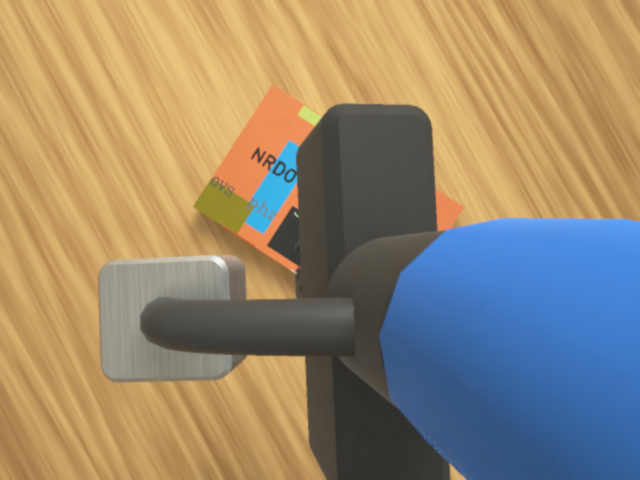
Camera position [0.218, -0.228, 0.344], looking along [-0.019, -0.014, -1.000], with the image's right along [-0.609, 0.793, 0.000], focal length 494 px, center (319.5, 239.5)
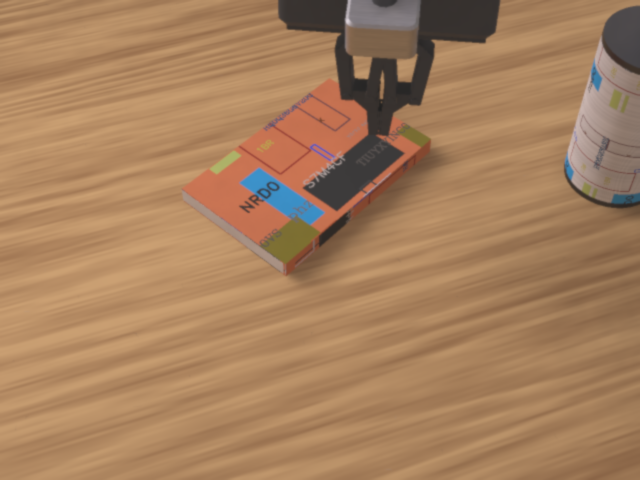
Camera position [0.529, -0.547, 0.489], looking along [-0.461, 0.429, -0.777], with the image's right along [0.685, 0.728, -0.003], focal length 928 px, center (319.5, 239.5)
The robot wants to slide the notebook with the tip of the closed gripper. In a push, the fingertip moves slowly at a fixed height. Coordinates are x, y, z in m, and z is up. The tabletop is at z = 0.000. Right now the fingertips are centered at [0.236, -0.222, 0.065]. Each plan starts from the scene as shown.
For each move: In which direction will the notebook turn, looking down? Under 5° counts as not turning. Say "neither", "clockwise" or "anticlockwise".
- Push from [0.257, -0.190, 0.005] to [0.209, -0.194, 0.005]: anticlockwise
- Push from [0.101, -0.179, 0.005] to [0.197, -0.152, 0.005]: clockwise
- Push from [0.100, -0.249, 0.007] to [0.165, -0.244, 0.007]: neither
